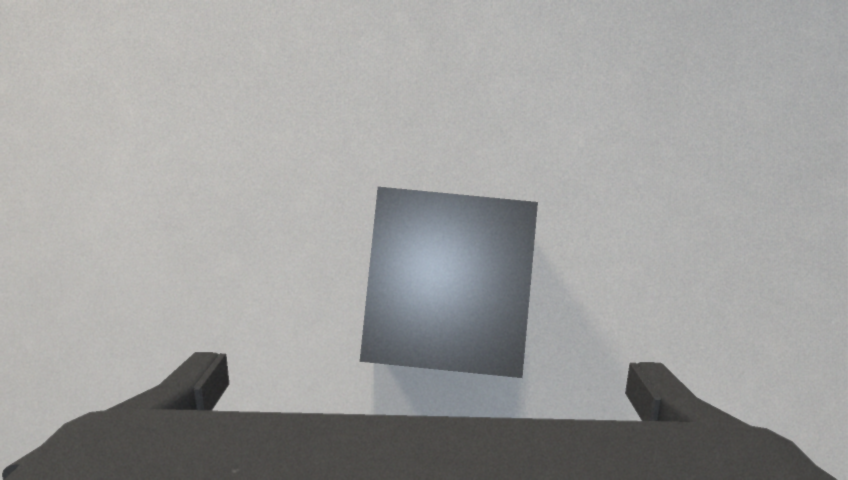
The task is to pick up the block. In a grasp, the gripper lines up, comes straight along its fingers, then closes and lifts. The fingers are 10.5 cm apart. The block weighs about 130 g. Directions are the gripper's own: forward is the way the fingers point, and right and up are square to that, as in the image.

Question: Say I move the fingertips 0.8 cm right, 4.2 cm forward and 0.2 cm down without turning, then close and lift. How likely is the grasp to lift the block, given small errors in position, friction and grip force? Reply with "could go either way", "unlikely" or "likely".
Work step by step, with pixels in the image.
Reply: Open fingertips: [297, 309] and [604, 316]
Their height above the table: 4.2 cm
Way in: clear.
The fingers overlap it by 0.4 cm from their tips.
Width at the pads: 5.5 cm
Once gripped, the pads press on it head-on.
Weight: about 130 g
Center of mass: [447, 279]
The pads can hold that.
Answer: likely
